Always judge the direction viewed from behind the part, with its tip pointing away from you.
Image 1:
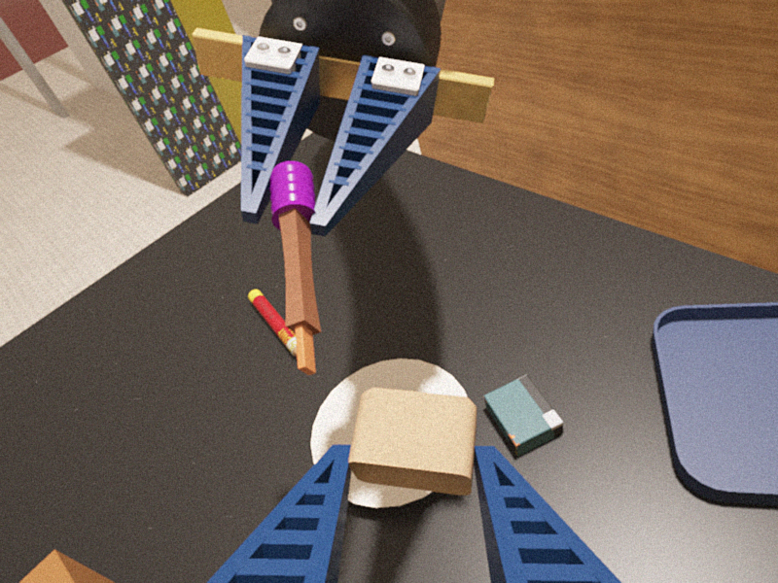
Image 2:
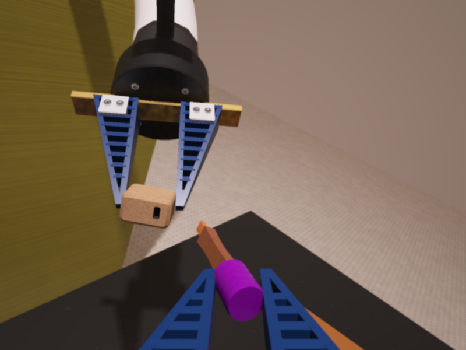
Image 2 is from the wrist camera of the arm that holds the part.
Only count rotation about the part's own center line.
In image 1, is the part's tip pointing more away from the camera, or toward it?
toward
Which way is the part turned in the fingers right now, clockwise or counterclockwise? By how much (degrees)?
clockwise, 28°
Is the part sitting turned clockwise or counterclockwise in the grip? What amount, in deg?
clockwise, 28°
